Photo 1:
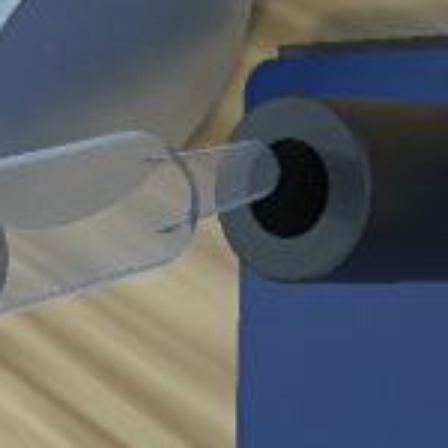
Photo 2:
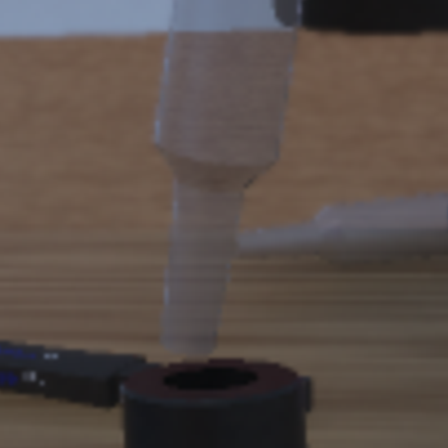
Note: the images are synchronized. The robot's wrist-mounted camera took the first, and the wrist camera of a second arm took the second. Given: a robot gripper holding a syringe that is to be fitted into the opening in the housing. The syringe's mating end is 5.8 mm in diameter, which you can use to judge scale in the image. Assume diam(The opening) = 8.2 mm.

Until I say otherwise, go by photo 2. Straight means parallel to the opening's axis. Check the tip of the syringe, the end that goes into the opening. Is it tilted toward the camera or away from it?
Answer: Away from it
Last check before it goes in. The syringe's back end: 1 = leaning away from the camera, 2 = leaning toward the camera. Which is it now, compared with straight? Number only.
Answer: 2
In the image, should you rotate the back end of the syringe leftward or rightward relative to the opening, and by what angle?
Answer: Leftward, 12°
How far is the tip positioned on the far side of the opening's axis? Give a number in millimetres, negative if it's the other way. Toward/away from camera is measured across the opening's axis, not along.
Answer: 0.9
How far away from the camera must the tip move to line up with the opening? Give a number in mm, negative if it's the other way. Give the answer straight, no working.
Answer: -0.9
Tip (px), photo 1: (252,169)
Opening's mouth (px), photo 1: (287,188)
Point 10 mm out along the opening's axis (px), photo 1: (206,185)
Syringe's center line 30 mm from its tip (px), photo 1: (42,226)
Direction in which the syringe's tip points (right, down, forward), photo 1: [0.67, -0.17, 0.72]
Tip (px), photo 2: (186,346)
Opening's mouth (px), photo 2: (210,378)
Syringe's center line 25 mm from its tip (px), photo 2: (228,61)
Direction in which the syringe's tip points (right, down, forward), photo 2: [-0.11, 0.97, 0.19]
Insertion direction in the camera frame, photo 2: [0.08, 0.99, 0.07]
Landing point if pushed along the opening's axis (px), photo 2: (188,377)
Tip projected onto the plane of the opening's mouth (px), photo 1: (273,170)
